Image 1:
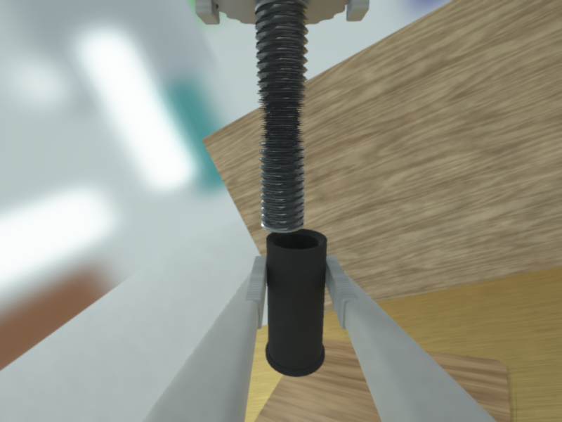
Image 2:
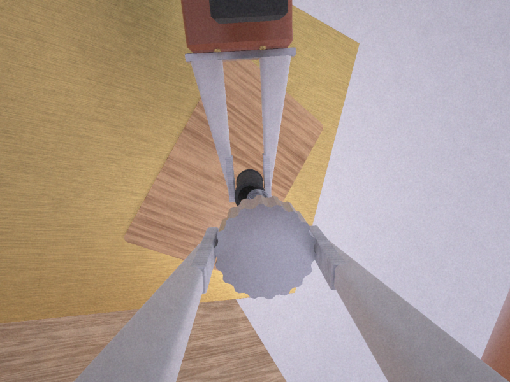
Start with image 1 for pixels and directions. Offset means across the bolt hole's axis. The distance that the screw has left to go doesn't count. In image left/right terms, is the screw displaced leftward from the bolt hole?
Yes

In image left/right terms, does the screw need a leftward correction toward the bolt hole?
No

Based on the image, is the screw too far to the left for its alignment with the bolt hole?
Yes

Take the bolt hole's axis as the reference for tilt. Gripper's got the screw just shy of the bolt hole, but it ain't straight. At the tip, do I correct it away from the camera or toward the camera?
Toward

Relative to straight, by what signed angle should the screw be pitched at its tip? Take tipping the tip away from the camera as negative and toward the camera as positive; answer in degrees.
+2.0°
